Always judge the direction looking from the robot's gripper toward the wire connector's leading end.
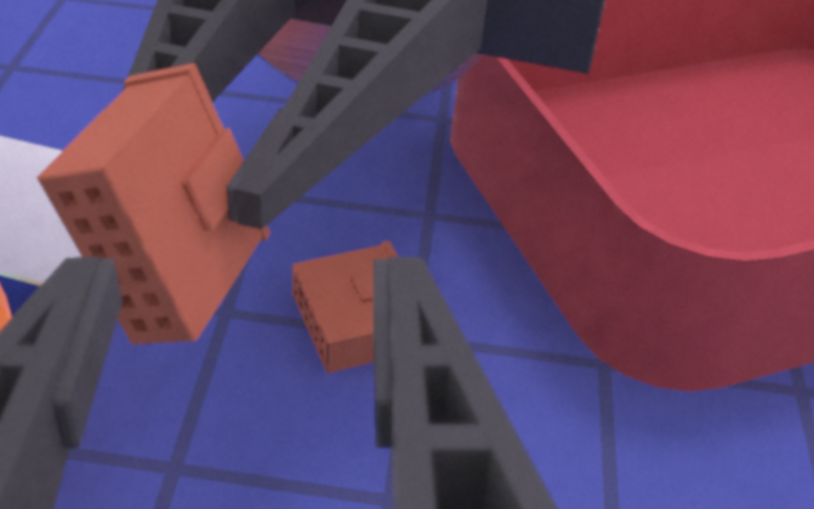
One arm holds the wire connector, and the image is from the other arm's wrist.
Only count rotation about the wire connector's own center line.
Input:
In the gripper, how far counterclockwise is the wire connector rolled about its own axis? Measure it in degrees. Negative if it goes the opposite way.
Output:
-22
